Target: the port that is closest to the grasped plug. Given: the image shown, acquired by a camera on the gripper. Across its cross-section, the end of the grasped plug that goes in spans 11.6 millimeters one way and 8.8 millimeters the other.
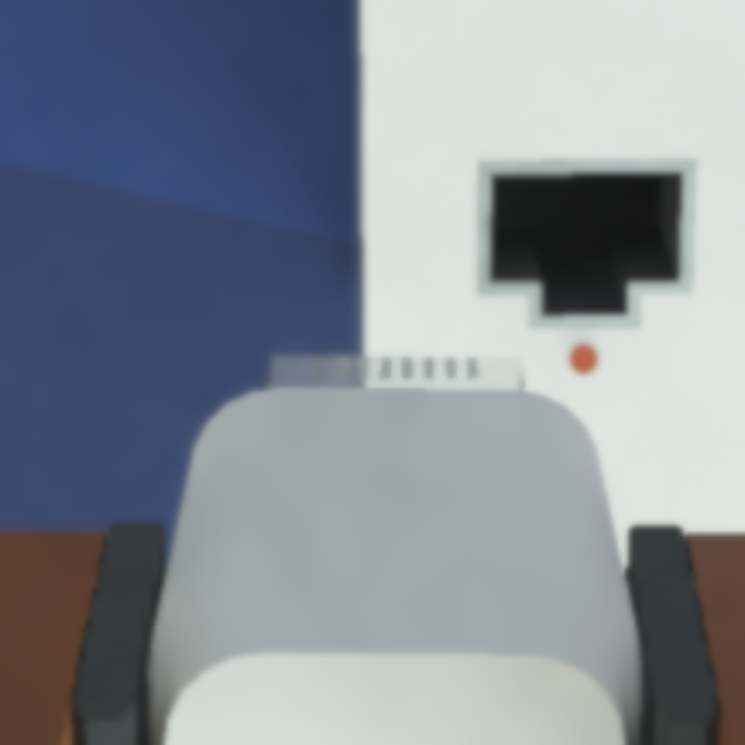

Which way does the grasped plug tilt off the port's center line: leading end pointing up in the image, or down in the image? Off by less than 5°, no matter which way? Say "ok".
ok
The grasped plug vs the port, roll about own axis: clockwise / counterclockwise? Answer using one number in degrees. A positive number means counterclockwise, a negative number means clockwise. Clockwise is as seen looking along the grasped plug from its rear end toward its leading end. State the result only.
-1
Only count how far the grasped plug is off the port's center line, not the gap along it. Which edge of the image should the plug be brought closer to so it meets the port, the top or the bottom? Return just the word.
bottom
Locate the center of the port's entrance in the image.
[585, 227]
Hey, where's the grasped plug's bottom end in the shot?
[396, 422]
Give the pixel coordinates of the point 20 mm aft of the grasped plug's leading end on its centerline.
[395, 566]
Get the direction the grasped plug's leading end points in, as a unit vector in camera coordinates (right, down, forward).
[0.01, -0.35, 0.94]
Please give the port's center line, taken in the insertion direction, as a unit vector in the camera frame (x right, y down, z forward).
[0.01, -0.35, 0.94]
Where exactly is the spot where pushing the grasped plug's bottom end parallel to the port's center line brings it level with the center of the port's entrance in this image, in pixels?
[397, 191]
